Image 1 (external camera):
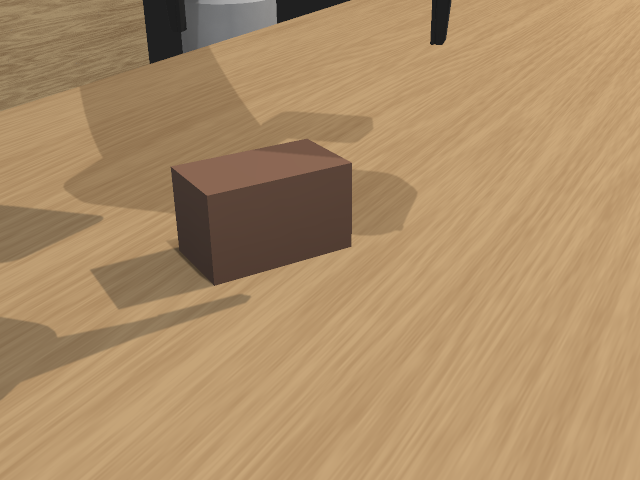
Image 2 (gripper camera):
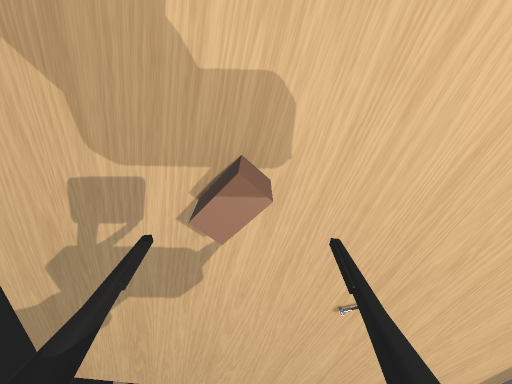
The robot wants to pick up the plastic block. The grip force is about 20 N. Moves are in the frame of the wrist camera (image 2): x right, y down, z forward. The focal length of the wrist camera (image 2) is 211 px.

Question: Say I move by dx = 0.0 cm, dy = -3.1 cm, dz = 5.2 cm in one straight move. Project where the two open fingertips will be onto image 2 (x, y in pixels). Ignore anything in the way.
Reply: [187, 181] and [305, 184]

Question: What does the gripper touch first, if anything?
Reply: Nothing

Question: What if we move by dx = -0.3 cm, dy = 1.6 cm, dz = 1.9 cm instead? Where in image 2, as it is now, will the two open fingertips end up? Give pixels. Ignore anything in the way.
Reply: [163, 256] and [313, 259]
